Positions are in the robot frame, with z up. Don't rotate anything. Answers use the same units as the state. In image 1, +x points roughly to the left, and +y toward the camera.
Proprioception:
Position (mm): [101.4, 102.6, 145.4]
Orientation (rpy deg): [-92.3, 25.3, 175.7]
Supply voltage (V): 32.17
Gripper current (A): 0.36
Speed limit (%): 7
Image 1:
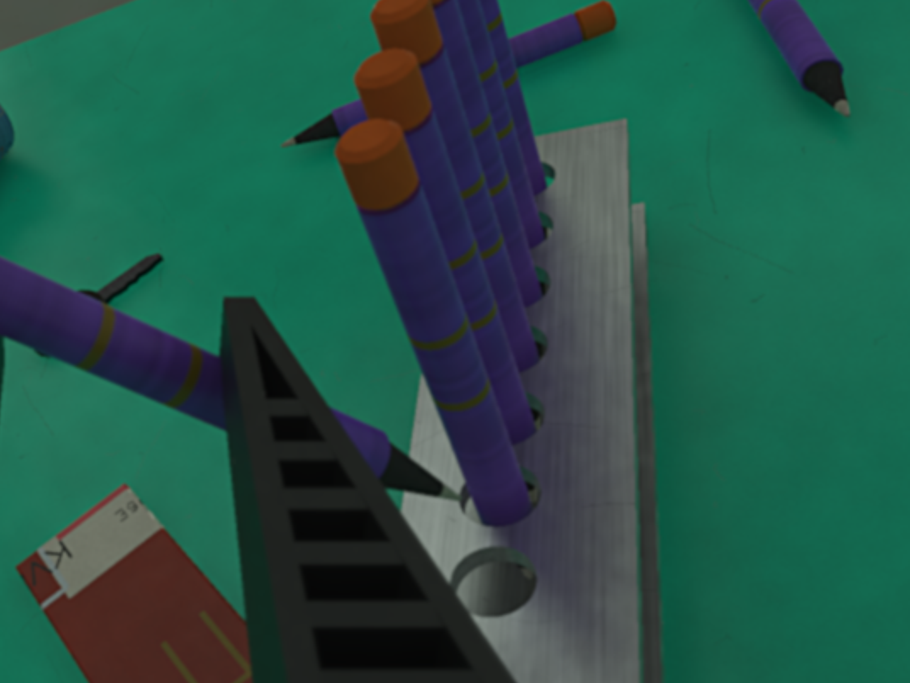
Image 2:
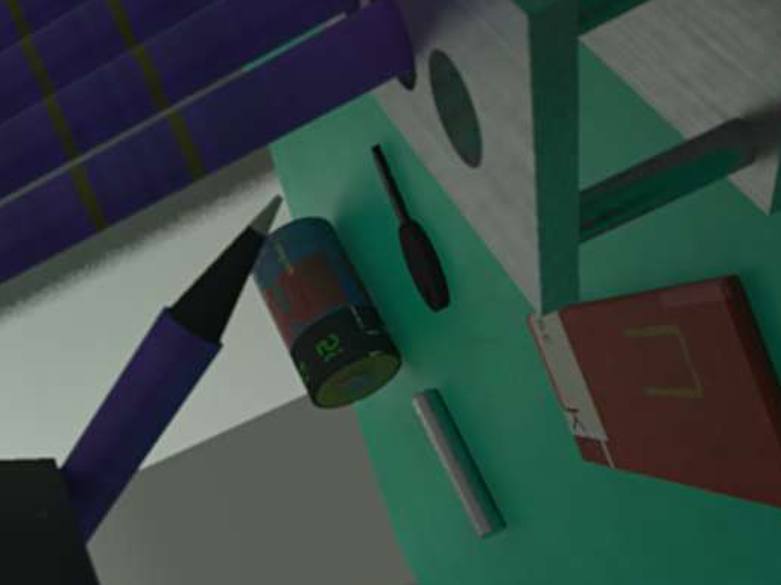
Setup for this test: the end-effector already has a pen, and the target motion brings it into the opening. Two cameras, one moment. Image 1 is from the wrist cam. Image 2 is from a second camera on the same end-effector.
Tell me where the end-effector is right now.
[101.4, 102.6, 145.4]
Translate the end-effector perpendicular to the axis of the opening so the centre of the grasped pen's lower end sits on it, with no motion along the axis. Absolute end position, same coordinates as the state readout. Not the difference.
[101.4, 103.4, 145.4]
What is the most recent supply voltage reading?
32.17 V
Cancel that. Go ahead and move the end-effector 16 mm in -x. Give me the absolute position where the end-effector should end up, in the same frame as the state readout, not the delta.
[85.4, 102.6, 145.4]
